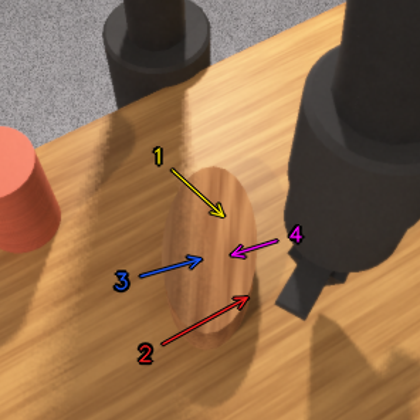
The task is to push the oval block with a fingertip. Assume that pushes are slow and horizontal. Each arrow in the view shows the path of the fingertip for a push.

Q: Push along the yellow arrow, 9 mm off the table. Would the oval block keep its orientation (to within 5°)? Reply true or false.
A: false
